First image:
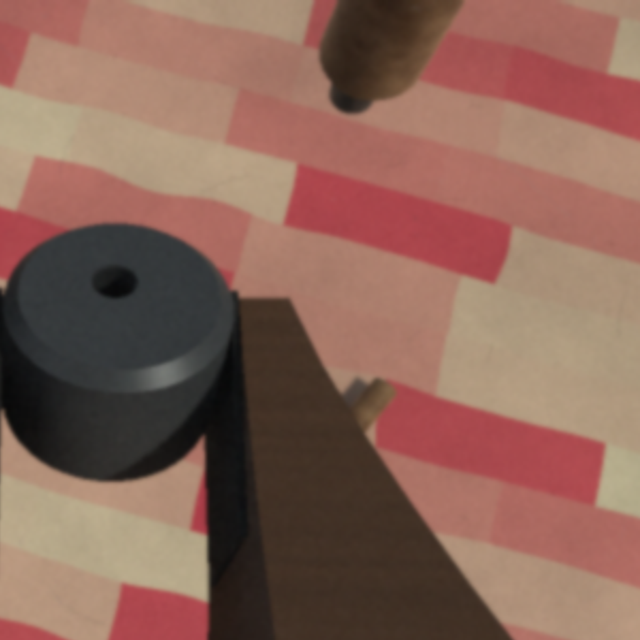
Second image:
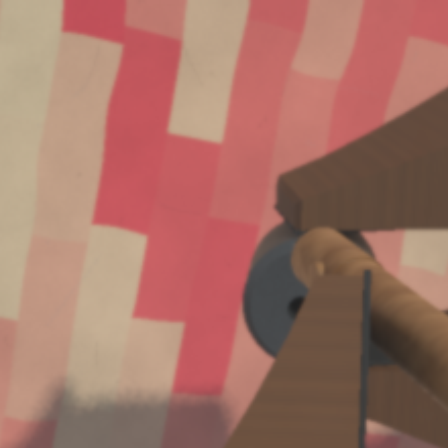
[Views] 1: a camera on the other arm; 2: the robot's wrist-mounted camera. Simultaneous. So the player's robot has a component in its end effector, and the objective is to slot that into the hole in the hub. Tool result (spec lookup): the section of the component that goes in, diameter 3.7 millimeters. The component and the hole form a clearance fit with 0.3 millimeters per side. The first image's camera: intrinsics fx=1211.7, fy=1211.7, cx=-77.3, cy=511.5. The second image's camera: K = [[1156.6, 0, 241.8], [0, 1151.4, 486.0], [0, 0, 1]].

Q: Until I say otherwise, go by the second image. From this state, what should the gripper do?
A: Swing the component's back end 21° left and 2° away from the camera, pivoting on its leading end. Shift the component 1.70 cm away from the camera. Then guide it straight in.
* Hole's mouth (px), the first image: (114, 281)
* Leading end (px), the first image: (351, 95)
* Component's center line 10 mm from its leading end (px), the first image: (390, 18)
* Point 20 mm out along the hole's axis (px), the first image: (135, 112)
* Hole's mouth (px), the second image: (301, 309)
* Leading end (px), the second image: (306, 246)
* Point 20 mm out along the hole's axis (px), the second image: (295, 354)
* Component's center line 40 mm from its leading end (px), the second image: (426, 344)
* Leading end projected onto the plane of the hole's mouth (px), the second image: (311, 205)
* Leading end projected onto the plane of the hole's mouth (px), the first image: (292, 293)
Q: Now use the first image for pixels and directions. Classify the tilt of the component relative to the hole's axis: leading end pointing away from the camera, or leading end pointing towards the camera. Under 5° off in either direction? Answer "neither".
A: Away
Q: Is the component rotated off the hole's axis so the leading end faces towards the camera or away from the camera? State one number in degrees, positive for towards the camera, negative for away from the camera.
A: -20
